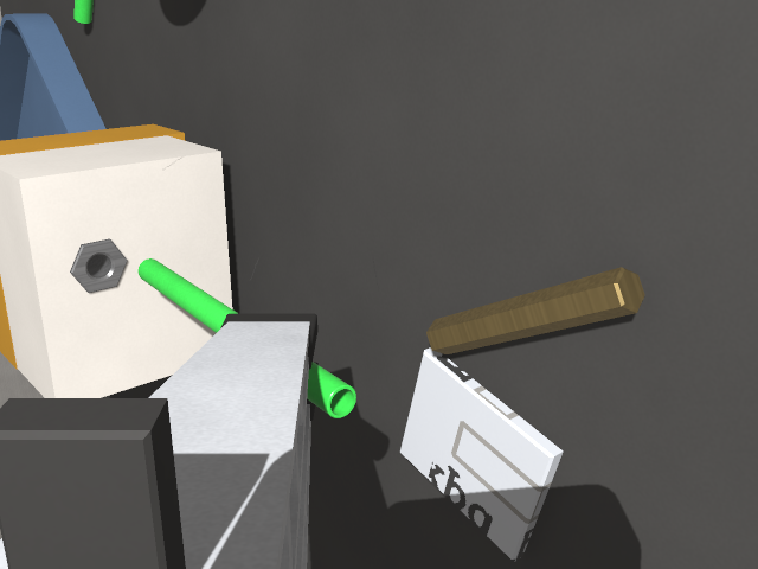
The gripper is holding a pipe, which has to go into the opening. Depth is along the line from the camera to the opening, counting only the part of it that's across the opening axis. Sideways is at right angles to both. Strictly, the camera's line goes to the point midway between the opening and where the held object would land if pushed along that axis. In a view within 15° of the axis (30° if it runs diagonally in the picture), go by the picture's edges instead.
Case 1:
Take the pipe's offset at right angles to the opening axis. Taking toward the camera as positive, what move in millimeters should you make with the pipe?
7.9 mm
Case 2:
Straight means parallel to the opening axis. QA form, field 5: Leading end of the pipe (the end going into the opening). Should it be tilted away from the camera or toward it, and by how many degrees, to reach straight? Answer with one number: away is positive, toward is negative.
-4°
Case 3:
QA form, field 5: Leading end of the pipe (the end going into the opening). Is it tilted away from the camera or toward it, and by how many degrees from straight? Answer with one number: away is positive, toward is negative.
4°
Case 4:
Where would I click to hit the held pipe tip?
(149, 270)
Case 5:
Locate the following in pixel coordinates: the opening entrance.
(100, 266)
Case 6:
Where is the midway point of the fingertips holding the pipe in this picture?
(273, 347)
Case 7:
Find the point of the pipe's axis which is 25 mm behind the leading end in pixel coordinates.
(184, 293)
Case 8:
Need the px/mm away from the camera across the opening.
3.2
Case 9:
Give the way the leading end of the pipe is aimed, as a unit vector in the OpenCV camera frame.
[-0.59, -0.27, 0.76]
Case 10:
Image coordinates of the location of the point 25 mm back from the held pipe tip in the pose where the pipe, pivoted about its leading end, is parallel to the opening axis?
(190, 293)
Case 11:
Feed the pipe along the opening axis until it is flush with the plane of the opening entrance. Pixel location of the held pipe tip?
(133, 260)
